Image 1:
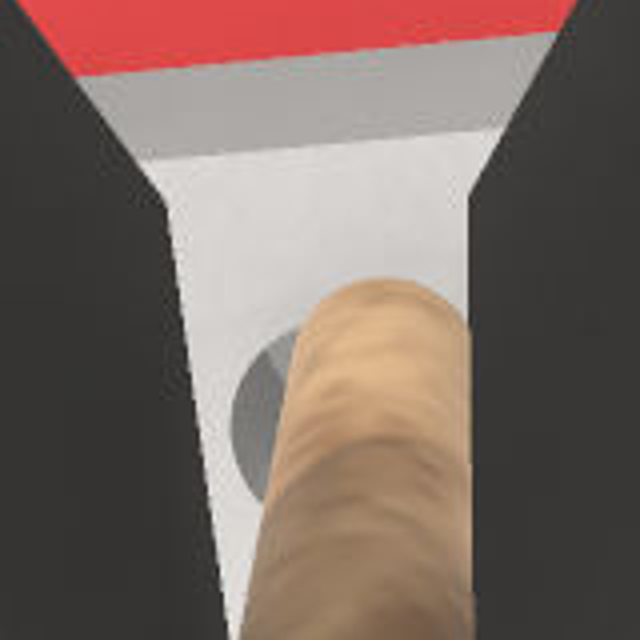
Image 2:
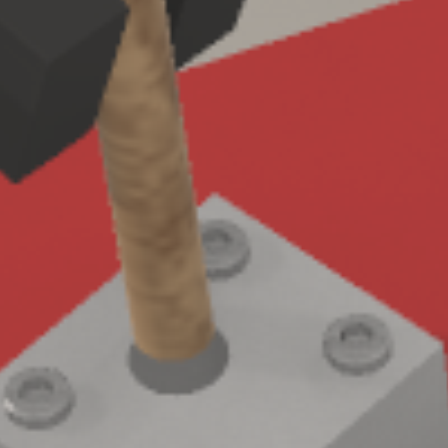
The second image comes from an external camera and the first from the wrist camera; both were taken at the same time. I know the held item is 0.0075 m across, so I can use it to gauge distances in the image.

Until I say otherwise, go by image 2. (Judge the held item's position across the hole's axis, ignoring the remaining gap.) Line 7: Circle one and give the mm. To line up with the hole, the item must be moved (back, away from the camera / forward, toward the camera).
Forward, toward the camera, 3 mm

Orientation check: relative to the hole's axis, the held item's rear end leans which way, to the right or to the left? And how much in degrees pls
1 degree right

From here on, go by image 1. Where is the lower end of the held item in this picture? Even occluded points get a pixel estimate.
(386, 371)

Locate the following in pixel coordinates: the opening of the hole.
(346, 432)

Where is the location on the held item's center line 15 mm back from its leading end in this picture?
(373, 509)

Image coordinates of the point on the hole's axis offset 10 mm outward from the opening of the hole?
(332, 522)

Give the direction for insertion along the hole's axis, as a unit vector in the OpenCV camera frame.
[0.01, -0.50, 0.86]

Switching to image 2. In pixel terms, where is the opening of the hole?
(178, 356)

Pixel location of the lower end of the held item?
(173, 330)

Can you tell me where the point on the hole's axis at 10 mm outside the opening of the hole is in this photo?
(165, 284)

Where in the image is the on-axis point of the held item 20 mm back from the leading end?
(149, 183)

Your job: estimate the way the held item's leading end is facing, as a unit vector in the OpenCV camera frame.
[-0.04, 0.55, 0.83]

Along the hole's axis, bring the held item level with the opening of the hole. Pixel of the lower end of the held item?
(173, 331)

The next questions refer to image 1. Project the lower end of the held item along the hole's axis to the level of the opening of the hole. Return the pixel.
(386, 370)
